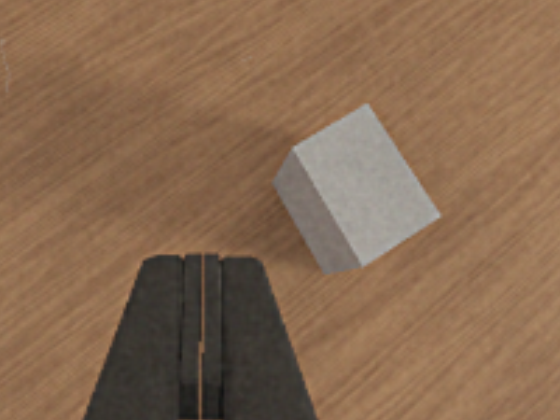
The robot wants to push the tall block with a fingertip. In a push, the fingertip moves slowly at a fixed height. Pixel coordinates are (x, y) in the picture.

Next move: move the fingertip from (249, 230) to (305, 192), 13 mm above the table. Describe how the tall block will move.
It slides, and turns clockwise by about 15° (seen from above).
